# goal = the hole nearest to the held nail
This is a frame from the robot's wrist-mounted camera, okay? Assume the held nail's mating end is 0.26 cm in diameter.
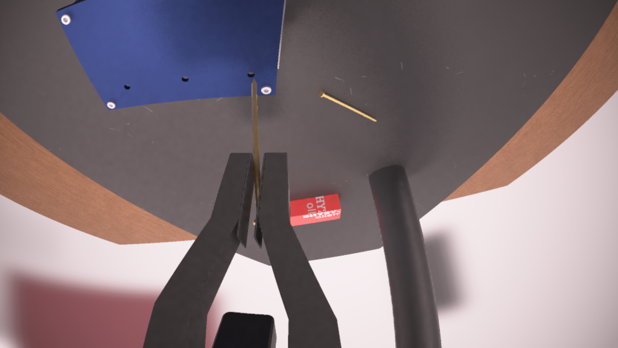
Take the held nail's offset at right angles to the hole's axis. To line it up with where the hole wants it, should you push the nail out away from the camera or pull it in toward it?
Push out

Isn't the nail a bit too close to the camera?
Yes

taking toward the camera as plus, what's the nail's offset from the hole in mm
+1.2 mm

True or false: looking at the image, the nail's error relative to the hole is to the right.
True
